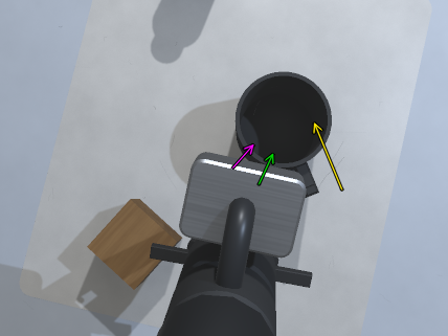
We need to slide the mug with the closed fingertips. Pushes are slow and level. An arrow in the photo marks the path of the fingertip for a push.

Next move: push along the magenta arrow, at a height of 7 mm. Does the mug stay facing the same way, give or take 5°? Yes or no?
No
